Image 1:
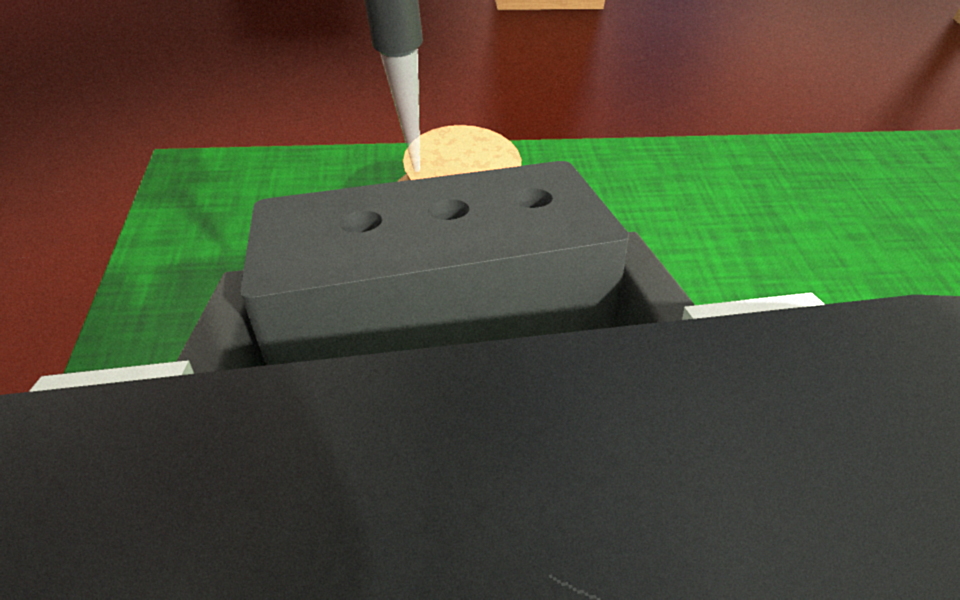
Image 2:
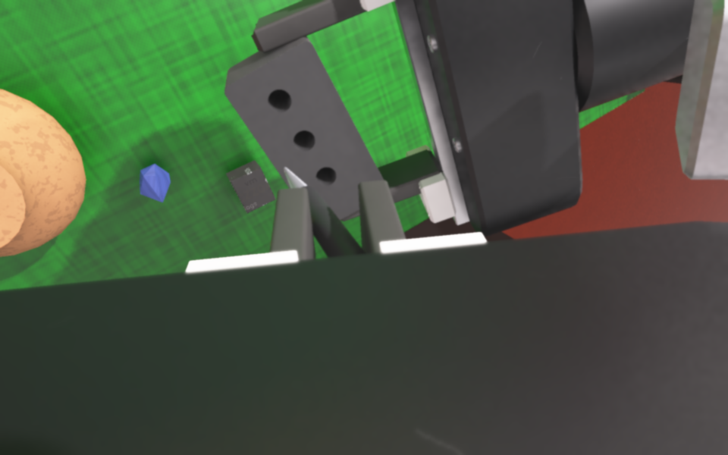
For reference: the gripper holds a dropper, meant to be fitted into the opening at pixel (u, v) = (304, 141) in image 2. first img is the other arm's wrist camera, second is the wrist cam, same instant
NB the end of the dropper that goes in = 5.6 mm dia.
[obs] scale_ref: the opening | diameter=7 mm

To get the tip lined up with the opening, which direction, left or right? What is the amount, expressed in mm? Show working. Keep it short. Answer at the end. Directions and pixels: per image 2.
Tip at x=285, y=168, opening at x=304, y=141
Gap along the axis ≈ 3.2 mm
Pushed straight in, it lands at x=284, y=164
Its miss has a component of 24.8 px left
Scale that way ≈ 3.13 px/mm
Offset = 24.8 / 3.13 = 7.9 mm
So: 7.9 mm right
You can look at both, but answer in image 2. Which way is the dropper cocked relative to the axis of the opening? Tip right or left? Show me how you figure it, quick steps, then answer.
Tip at x=285, y=168
50 mm back along its center line: x=340, y=247
If it were straight, that would be at x=301, y=259
The difference has a component of 40.8 px right
At about 4.44 px/mm, that's 40.8 / 4.44 = 9.2 mm
Its rear end leans asin(9.2 / 50) = 11° that way, so its tip points left
So: Left
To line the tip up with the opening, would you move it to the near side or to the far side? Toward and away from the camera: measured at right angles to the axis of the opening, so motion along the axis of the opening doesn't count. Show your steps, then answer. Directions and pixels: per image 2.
Image 2: tip at x=285, y=168, opening at x=304, y=141
Image 1: tip at x=416, y=169, opening at x=448, y=209
Let g be the gap along the axis, d the offset away from image 2's camera, and s the offset to the right in image 2
s ≈ -7.9 mm
In image 2 it looks 6.7 mm out along the axis: 0.36 g + 0.93 d + 0.07 s = 6.7
In image 1 it looks 7.2 mm out along the axis: 0.87 g + 0.08 d - 0.48 s = 7.2
Solving: g = 3.3 mm, d = 6.5 mm
So: Near side
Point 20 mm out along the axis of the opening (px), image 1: x=440, y=88
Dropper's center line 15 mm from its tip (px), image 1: x=404, y=90
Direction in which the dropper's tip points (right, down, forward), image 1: [0.04, 0.66, 0.75]
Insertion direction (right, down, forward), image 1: [0.03, 0.79, 0.62]
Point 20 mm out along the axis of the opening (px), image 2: x=312, y=166
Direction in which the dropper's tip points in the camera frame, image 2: [-0.39, -0.46, 0.79]
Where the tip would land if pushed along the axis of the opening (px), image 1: x=418, y=186
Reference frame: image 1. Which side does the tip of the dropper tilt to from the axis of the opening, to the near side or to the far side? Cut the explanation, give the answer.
Far side
